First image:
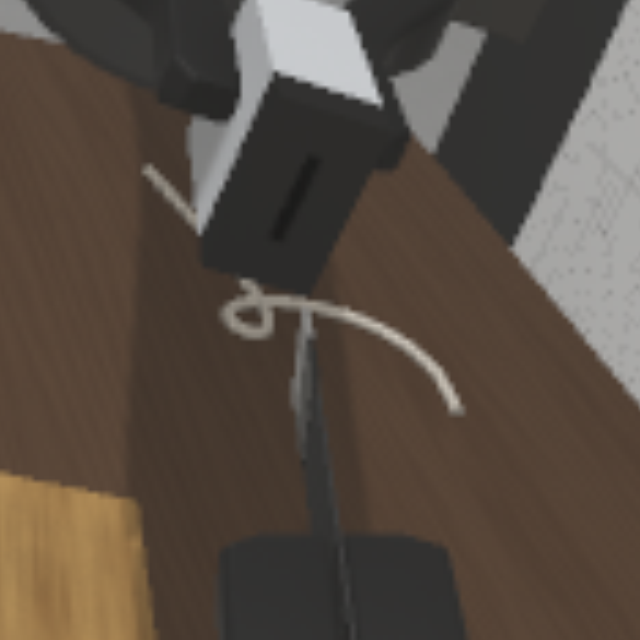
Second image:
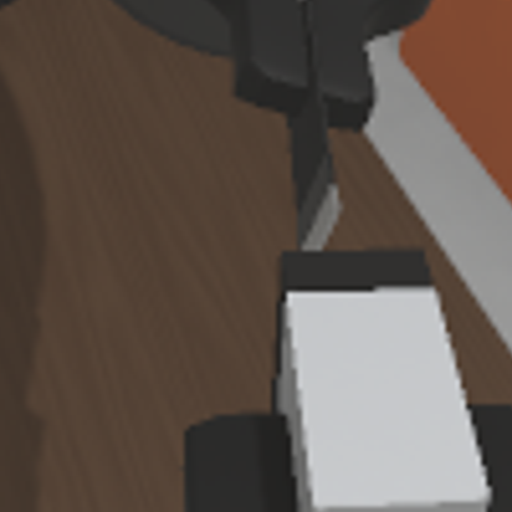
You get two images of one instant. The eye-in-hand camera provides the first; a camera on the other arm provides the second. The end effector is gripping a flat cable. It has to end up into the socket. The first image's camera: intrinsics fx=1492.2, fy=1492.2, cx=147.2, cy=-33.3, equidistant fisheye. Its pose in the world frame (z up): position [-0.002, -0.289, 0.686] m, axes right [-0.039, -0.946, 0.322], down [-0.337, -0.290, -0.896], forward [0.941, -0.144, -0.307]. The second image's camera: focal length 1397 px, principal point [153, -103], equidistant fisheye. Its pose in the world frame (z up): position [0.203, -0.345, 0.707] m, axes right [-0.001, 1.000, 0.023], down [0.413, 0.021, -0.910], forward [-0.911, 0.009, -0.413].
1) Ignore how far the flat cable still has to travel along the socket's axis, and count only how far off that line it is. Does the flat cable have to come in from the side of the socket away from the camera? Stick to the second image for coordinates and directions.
Yes

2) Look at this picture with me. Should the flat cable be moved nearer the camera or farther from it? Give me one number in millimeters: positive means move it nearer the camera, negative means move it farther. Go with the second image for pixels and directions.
+4 mm

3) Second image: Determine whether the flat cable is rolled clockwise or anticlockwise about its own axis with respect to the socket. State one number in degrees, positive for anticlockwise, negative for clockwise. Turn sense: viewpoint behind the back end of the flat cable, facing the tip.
17

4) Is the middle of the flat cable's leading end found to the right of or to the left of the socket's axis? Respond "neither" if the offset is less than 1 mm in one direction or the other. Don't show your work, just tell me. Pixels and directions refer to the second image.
neither
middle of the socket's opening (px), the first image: [295, 200]
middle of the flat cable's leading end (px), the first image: [300, 349]
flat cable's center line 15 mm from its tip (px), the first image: [316, 465]
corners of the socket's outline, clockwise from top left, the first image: [308, 157], [321, 161], [282, 243], [269, 239]
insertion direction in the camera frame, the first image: [-0.02, -0.38, 0.93]
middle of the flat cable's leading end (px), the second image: [320, 246]
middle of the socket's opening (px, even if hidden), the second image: [343, 344]
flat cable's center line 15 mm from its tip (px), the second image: [310, 160]
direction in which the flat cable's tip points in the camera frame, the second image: [-0.03, 0.37, -0.93]
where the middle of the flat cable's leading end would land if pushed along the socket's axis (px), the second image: [342, 377]
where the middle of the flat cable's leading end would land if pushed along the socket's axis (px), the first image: [278, 231]

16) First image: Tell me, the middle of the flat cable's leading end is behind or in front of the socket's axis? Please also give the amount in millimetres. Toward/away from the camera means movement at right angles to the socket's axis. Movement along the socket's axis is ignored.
3 mm behind

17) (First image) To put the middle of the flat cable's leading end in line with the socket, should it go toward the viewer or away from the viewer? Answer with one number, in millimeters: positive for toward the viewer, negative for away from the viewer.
3
